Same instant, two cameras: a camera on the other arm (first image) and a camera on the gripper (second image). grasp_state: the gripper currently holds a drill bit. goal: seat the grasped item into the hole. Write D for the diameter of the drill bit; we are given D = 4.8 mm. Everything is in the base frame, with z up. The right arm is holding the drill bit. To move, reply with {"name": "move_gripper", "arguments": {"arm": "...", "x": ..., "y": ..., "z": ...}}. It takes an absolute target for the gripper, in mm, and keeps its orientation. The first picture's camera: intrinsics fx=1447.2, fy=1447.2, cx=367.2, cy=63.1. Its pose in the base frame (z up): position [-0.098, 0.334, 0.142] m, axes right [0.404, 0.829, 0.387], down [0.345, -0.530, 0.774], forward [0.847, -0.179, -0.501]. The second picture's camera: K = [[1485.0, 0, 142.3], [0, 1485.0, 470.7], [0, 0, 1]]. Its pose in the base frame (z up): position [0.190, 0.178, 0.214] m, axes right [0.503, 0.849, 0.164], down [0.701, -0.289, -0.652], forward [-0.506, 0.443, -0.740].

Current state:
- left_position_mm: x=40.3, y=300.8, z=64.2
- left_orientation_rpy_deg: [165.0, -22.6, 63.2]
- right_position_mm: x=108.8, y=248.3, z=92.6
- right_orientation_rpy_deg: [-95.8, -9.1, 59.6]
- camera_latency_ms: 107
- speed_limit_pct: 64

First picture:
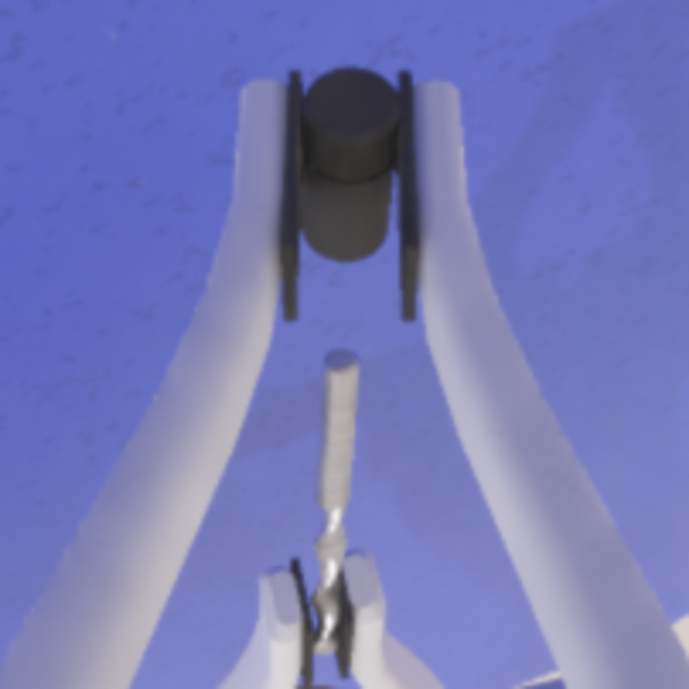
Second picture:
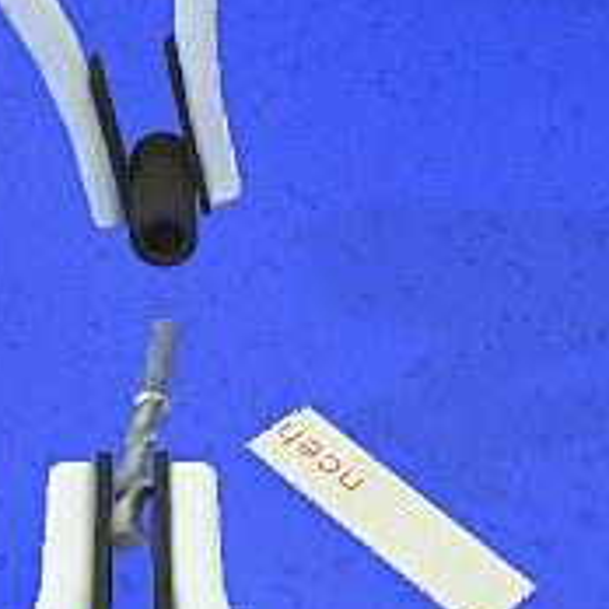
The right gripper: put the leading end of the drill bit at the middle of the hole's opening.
{"name": "move_gripper", "arguments": {"arm": "right", "x": 86.6, "y": 262.5, "z": 87.2}}
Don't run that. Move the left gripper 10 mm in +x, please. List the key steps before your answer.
Now at x=40.3, y=300.8, z=64.2
Move by x=10.0, y=0.0, z=0.0
x: 40.3 + 10.0 = 50.3
y: 300.8 + 0.0 = 300.8
z: 64.2 + 0.0 = 64.2
Answer: {"name": "move_gripper", "arguments": {"arm": "left", "x": 50.3, "y": 300.8, "z": 64.2}}
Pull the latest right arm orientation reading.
[-95.8, -9.1, 59.6]
